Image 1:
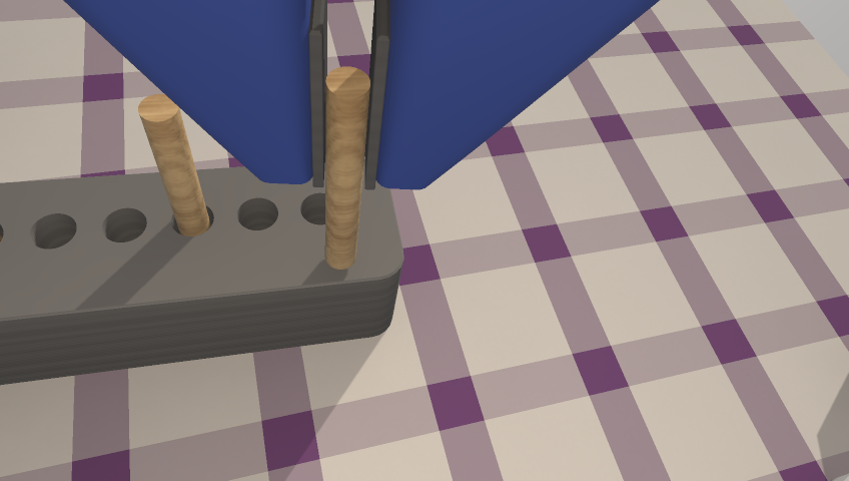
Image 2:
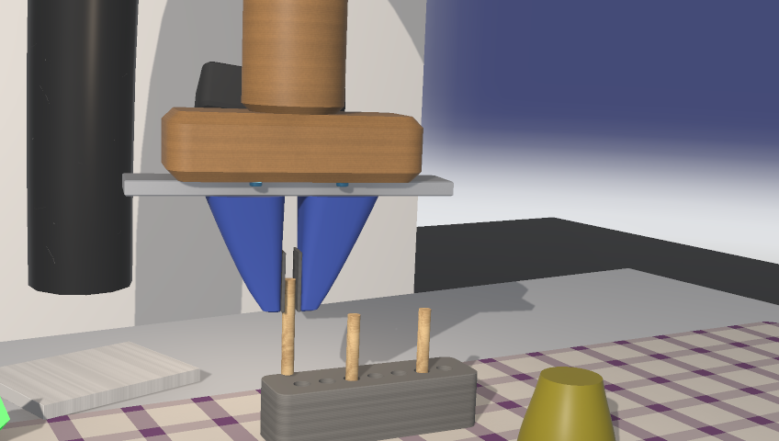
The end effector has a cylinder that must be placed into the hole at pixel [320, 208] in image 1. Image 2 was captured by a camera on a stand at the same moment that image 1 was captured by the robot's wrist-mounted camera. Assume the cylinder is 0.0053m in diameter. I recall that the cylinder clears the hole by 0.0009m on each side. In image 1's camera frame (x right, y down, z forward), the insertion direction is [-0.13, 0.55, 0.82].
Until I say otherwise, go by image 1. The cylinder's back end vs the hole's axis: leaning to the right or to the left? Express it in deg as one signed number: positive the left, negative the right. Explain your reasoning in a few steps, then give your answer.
Tip at (340, 256)
30 mm back along its center line: (346, 137)
If it were straight, that would be at (344, 137)
The difference has a component of 1.2 px to the right
At about 7.66 px/mm, that's 1.2 / 7.66 = 0.2 mm
Its back end leans asin(0.2 / 30) = 0° that way
So: 0

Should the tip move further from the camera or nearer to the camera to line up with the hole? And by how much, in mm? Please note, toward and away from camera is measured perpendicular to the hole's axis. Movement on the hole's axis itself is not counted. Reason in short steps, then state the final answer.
Image 1: tip at (340, 256), hole at (320, 208)
Image 2: tip at (287, 373), hole at (302, 383)
Let g be the gap along the axis, d the offset away from image 1's camera, and s the offset to the right in image 1
s ≈ 3.6 mm
In image 1 it looks -8.1 mm out along the axis: 0.58 g + 0.81 d - 0.02 s = -8.1
In image 2 it looks 4.2 mm out along the axis: 0.95 g - 0.3 d - 0.08 s = 4.2
Solving: g = 1.3 mm, d = -10.8 mm
So: 10.8 mm further

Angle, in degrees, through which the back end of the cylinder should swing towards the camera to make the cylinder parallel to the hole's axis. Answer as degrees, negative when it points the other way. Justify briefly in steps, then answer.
If it were straight, the cylinder would be seen about 31° from end-on
It's seen about 31° from end-on
Its back end leans 31 - 31 = 0°
So: 0
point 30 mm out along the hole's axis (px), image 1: (318, 85)
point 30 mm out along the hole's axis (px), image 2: (304, 311)
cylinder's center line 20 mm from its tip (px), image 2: (288, 326)
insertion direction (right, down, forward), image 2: [-0.04, 0.99, 0.15]
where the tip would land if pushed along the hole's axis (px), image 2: (287, 376)
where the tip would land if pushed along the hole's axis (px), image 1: (340, 260)

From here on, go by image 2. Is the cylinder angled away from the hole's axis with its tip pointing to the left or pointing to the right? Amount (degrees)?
0 degrees
